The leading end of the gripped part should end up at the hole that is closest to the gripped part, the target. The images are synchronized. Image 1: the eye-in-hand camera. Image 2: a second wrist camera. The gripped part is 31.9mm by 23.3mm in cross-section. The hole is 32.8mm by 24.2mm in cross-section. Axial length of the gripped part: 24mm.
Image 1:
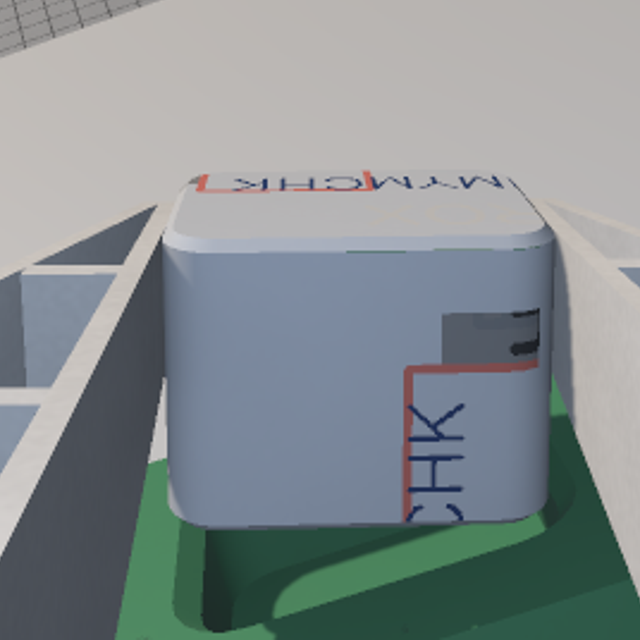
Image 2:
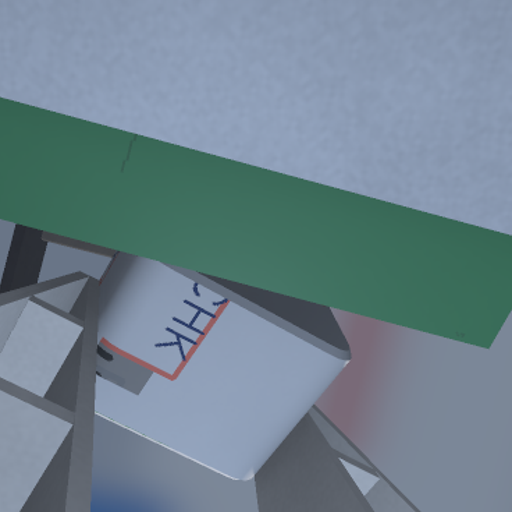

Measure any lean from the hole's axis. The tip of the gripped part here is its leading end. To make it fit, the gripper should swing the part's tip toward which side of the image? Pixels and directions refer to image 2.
Left
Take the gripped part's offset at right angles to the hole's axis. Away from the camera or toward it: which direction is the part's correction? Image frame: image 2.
Away from the camera.
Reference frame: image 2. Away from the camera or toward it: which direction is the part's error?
Toward the camera.
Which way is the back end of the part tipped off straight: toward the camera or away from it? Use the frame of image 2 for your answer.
The back end is tipped toward the camera.
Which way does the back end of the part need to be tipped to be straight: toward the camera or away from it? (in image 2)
The back end needs to be tipped away from the camera.
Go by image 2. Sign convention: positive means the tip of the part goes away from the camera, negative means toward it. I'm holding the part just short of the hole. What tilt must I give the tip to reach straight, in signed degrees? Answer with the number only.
-4
